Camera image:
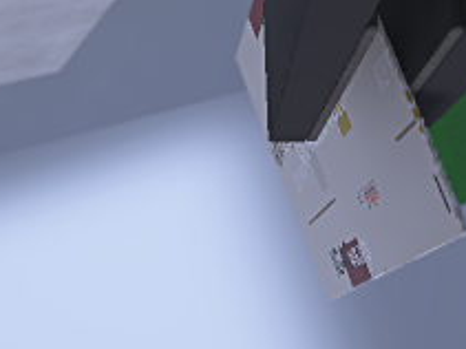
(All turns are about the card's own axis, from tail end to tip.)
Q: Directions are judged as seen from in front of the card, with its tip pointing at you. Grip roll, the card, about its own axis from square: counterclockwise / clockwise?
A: Clockwise

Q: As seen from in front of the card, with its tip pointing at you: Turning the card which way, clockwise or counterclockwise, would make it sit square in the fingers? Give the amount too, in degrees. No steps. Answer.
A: Counterclockwise, 19°

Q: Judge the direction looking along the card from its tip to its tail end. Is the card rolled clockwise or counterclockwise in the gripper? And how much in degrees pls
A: Clockwise, 19°

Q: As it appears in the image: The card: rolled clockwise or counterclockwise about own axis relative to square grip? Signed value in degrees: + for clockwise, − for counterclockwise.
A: -19
